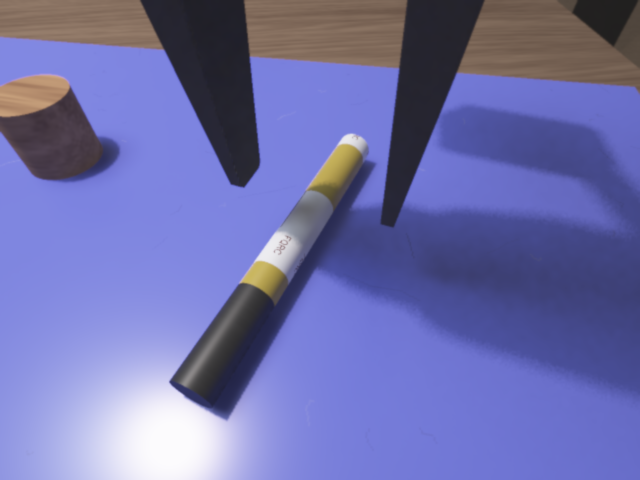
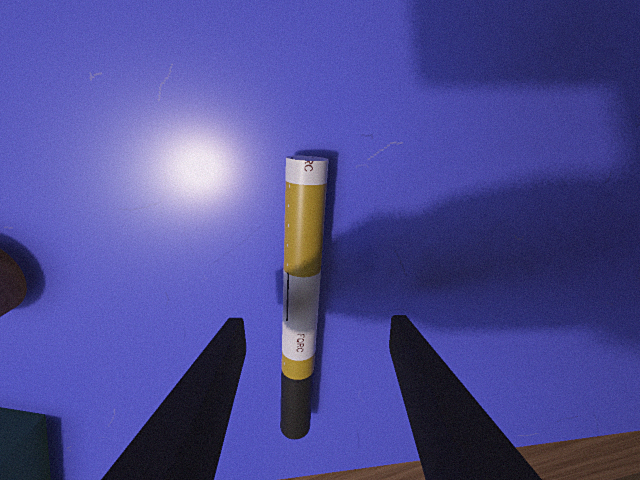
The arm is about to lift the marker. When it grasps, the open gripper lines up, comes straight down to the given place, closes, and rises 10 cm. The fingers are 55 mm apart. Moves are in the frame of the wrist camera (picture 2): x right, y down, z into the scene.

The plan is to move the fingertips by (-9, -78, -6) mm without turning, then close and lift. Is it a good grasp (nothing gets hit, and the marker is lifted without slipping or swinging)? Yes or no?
No
